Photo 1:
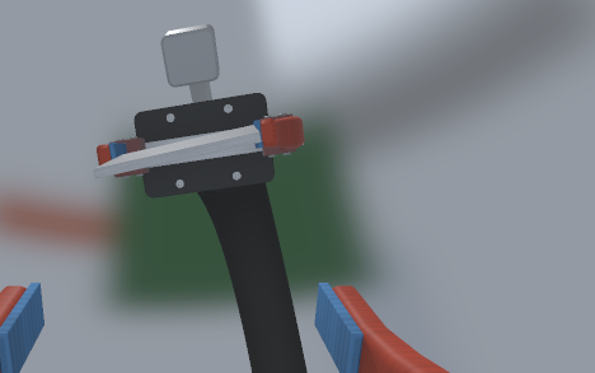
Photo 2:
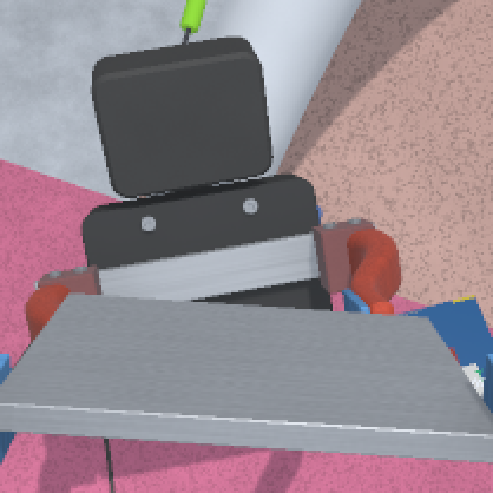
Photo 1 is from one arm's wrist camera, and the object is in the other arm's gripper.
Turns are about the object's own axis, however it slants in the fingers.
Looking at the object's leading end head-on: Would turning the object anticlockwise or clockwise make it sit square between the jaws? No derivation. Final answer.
clockwise

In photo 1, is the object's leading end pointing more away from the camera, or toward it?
toward

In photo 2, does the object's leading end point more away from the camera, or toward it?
away
